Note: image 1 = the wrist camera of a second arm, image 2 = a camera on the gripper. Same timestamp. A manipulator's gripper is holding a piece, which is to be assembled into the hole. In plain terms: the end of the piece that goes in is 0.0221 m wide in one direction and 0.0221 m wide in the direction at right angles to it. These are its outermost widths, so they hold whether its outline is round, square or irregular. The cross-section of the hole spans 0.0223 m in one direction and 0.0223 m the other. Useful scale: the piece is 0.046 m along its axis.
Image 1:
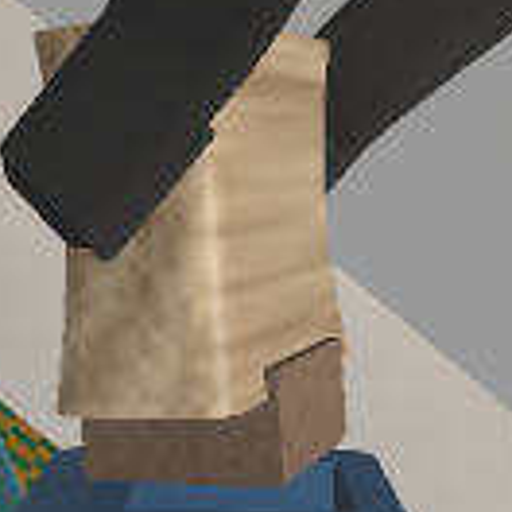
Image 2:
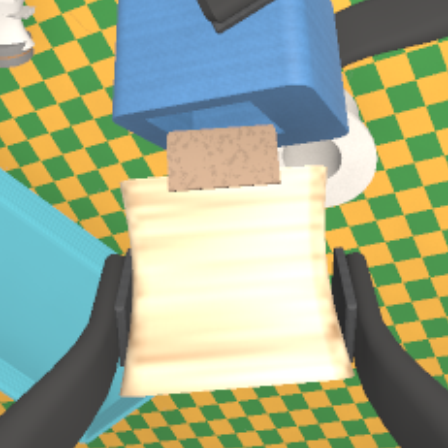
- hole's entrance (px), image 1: (239, 483)
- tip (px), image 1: (221, 460)
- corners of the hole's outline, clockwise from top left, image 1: (145, 459), (334, 461), (352, 511), (129, 508)
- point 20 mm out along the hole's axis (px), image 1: (240, 299)
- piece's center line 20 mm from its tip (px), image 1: (209, 277)
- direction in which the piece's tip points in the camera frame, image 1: [0.06, 1.00, -0.01]
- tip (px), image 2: (221, 139)
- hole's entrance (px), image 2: (218, 126)
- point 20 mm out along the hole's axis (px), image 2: (221, 221)
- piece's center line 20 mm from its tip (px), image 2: (228, 235)
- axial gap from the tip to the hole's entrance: 2.5 mm
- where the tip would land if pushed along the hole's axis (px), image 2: (221, 128)
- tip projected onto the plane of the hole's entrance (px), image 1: (221, 482)

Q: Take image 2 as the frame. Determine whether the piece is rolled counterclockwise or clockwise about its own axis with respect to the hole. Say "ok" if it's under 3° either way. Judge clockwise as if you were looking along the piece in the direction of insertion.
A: clockwise

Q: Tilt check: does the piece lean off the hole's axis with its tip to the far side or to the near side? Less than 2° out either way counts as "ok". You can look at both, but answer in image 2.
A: near side

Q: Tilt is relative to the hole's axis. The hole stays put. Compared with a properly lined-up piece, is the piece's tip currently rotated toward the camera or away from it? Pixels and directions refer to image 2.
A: The tip is rotated 4° toward the camera.

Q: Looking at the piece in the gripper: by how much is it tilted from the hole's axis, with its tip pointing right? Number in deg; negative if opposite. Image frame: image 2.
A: -2

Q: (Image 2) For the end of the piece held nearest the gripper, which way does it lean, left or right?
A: right

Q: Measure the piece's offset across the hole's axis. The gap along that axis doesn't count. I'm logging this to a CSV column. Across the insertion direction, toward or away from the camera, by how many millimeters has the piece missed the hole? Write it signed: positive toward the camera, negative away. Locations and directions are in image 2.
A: -1.9
